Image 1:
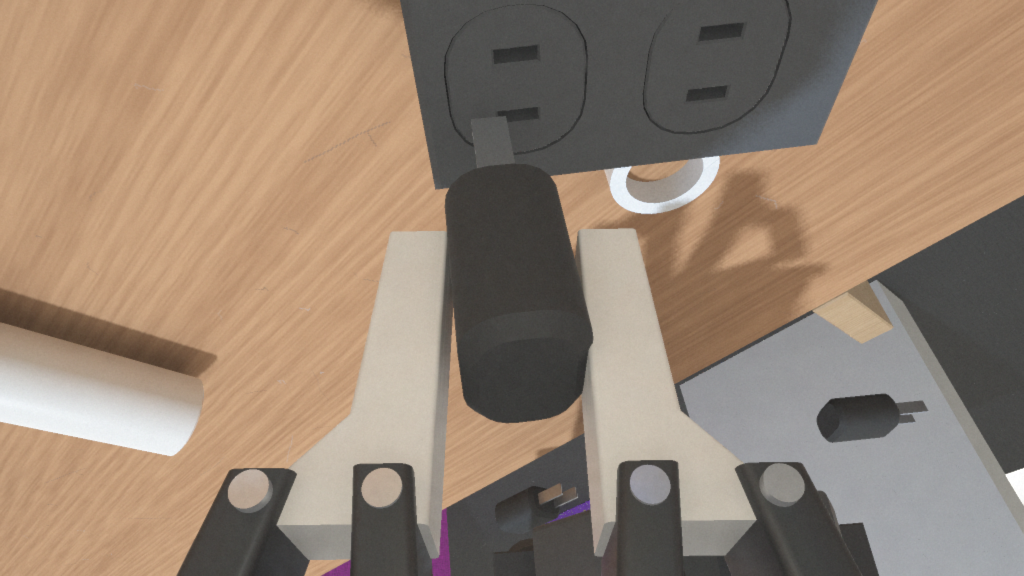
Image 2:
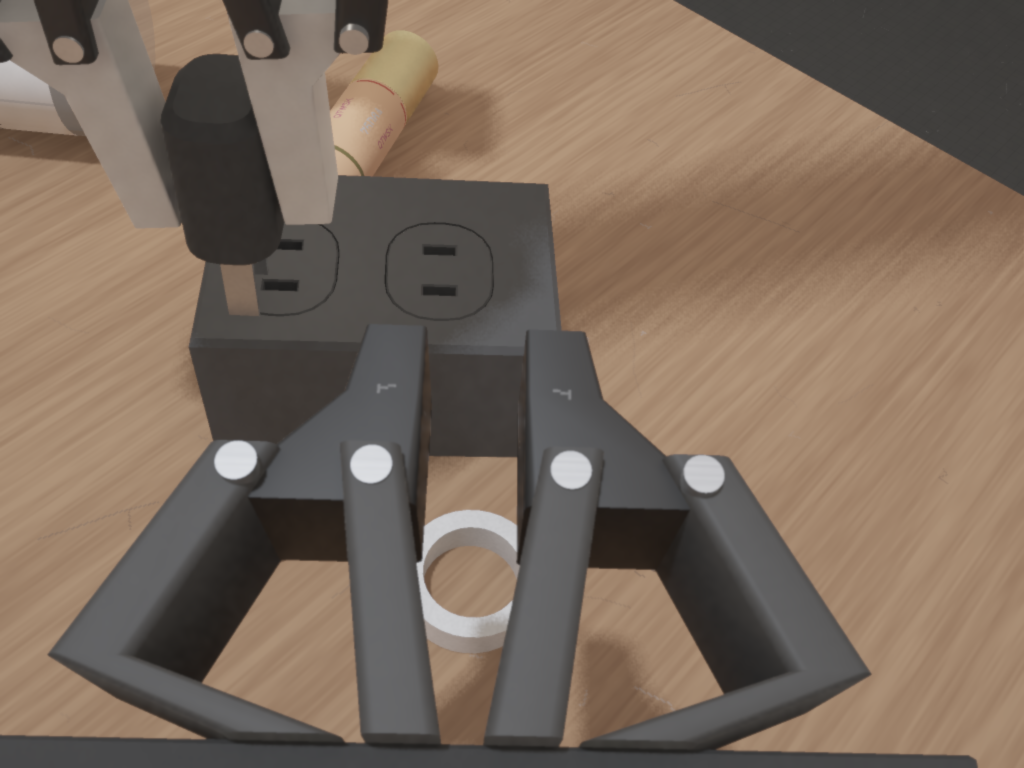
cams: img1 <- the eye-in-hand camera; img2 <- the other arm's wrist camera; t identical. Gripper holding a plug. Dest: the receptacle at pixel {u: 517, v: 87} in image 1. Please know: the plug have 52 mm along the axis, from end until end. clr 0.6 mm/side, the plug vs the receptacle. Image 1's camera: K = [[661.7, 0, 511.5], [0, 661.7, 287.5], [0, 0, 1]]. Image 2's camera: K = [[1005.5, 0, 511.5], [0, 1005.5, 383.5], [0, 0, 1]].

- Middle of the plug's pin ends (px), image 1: (489, 148)
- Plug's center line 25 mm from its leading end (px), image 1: (505, 243)
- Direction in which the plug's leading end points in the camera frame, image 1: [-0.12, -0.76, 0.64]
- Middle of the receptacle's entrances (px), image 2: (282, 264)
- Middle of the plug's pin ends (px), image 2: (249, 293)
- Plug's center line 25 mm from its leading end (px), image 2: (235, 204)
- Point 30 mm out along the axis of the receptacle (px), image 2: (269, 161)
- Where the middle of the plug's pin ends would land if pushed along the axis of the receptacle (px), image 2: (250, 300)
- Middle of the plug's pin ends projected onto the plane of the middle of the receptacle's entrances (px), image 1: (488, 140)
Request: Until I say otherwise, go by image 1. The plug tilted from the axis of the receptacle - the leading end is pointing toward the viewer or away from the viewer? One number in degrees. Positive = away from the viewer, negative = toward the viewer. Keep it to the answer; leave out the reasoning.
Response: 3
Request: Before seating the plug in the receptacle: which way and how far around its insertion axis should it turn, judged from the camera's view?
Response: counterclockwise 2°
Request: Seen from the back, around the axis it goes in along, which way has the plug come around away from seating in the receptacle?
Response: Clockwise
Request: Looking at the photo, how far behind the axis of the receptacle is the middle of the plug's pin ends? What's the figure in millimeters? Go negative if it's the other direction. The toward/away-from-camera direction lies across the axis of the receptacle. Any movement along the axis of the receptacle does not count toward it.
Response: 10
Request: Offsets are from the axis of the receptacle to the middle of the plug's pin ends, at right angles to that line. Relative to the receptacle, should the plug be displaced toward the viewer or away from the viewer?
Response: Toward the viewer
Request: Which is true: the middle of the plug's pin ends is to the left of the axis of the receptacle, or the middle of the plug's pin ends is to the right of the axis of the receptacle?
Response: Left
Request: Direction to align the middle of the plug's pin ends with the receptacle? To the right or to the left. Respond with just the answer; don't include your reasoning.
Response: Right
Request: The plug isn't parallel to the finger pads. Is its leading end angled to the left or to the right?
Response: Left
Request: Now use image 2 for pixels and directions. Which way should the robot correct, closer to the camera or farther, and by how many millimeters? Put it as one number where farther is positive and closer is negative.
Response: +10 mm
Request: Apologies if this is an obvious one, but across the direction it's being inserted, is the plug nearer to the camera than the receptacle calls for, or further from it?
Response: nearer
